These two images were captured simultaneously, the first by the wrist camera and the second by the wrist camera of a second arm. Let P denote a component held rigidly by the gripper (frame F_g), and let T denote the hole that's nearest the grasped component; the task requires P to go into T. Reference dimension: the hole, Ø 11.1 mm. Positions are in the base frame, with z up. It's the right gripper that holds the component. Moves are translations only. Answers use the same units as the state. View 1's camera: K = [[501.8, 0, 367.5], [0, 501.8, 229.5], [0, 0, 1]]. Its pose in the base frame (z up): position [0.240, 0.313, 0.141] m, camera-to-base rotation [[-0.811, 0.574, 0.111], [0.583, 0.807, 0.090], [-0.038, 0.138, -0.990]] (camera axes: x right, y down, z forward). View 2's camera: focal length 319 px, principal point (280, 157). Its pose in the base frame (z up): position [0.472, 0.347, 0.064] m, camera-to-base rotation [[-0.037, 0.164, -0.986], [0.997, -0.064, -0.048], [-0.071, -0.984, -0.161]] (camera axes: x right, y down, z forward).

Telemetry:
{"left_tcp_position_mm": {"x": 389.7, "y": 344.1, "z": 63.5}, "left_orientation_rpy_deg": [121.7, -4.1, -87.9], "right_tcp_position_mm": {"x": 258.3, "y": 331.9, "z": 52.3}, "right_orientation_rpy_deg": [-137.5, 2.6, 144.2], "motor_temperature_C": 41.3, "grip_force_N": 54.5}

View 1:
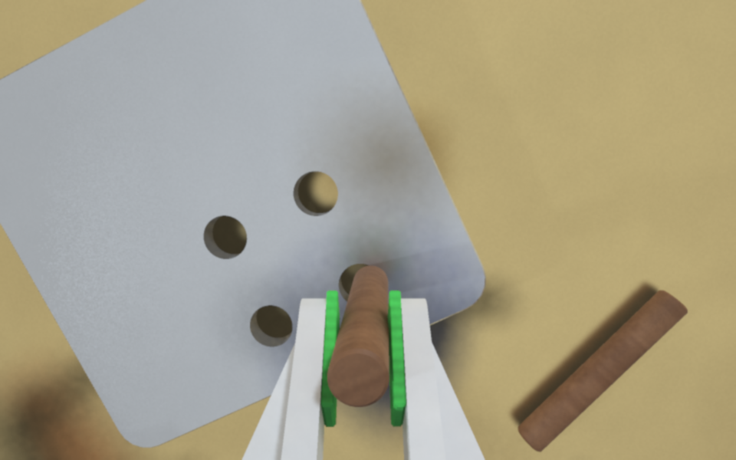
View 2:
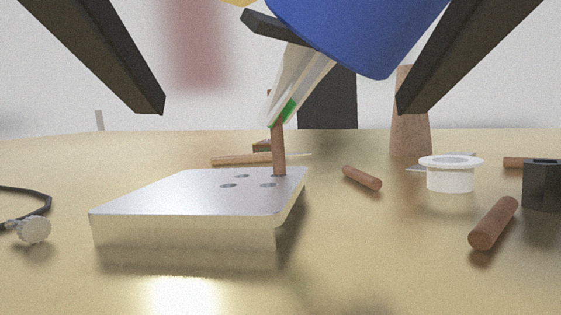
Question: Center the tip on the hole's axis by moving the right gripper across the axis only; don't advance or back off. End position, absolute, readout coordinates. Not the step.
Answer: {"x": 260.9, "y": 331.0, "z": 52.3}
